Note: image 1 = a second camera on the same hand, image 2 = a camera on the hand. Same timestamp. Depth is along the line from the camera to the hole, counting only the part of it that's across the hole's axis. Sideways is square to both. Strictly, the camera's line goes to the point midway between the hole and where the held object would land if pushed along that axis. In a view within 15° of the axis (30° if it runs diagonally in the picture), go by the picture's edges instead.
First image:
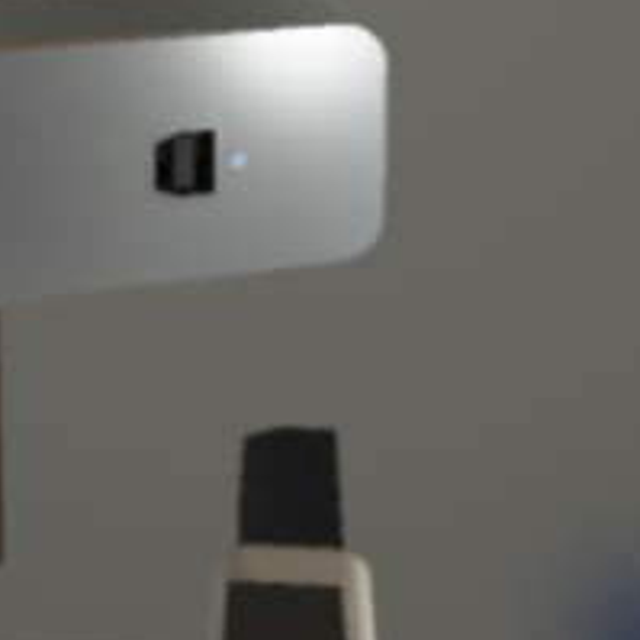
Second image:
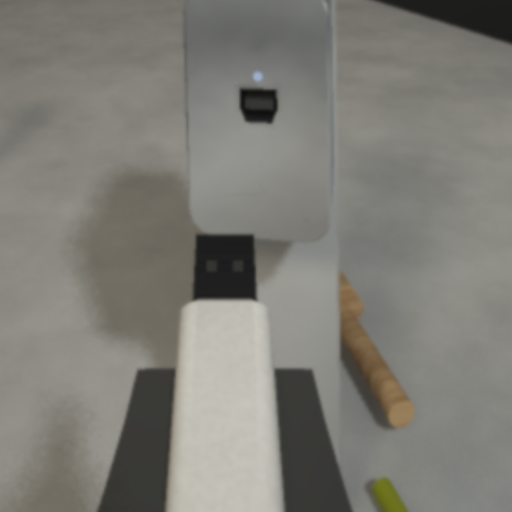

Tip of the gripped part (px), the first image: x=286, y=464
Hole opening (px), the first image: x=185, y=164
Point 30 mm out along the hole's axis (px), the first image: x=234, y=282
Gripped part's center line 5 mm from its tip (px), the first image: x=287, y=518
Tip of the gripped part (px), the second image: x=224, y=253
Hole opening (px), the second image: x=258, y=105
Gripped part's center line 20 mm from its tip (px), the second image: x=224, y=396
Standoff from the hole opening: 54.6 mm
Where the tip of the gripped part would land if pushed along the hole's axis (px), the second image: x=269, y=110
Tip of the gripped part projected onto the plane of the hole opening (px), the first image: x=177, y=184
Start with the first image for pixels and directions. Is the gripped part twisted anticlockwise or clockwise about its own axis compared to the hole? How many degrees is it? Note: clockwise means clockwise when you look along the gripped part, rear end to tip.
Clockwise, 3°
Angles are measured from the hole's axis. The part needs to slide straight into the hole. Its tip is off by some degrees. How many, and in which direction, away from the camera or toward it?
5 degrees, toward the camera.
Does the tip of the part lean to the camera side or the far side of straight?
It leans to the camera side, by 5°.
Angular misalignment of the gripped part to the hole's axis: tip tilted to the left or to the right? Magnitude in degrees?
Right, 16°
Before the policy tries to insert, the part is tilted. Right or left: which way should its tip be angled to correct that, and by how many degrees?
Left, 16 degrees
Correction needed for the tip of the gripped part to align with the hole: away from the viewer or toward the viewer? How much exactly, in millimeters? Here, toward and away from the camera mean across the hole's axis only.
Toward, 2.0 mm
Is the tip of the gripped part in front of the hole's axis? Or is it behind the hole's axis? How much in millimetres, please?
Behind, 2.0 mm
